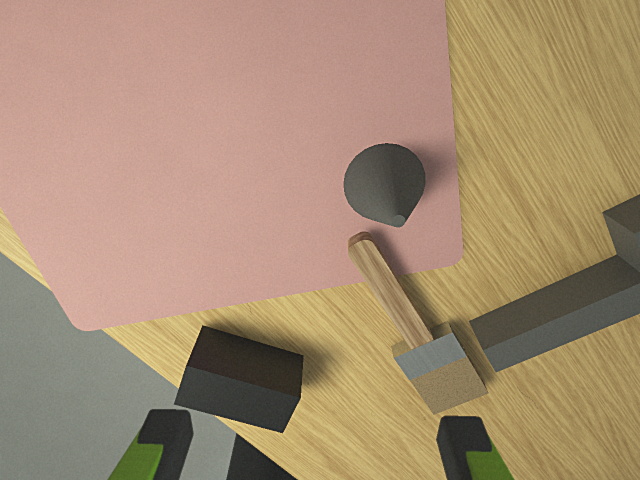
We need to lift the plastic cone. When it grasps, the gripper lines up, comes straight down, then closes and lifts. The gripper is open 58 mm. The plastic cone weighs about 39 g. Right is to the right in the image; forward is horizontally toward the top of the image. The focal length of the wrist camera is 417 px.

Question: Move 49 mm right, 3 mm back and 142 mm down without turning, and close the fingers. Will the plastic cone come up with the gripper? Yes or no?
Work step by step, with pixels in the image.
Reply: Open fingertips: (357, 205) and (464, 207)
Their height above the table: 36 mm
Way in: clear.
The fingers overlap it by 19 mm from their tips.
Width at the pads: 21 mm
Once gripped, the pads press on it about 20° from head-on.
Weight: about 39 g
Center of mass: (387, 193), 0 mm horizontally from the middle of where it's gripped
The pads can hold that.
Answer: Yes

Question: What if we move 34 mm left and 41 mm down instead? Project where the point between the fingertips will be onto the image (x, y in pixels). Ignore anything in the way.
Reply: (213, 316)
